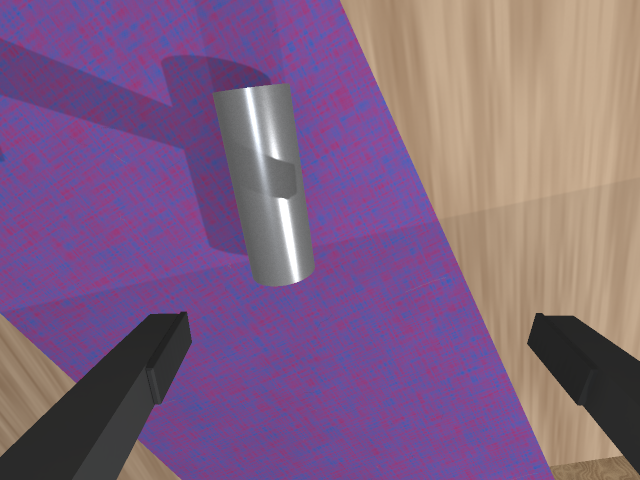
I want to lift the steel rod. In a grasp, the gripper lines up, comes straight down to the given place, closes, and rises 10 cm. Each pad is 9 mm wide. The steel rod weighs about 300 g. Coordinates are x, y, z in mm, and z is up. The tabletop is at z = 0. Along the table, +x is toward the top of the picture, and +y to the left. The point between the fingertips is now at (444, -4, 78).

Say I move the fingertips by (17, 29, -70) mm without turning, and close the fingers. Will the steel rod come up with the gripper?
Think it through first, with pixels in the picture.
Open fingertips: (169, 181) and (369, 182)
Their height above the table: 8 mm
Way in: clear.
The fingers overlap it by 18 mm from their tips.
Width at the pads: 27 mm
Once gripped, the pads press on it about 5° from head-on.
Weight: about 300 g
Center of mass: (269, 188), 2 mm horizontally from the middle of where it's gripped
The pads can hold that.
Answer: Yes.

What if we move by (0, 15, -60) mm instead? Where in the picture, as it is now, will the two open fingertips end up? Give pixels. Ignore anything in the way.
(203, 230) and (406, 231)

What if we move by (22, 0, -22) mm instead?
(205, 207) and (504, 208)
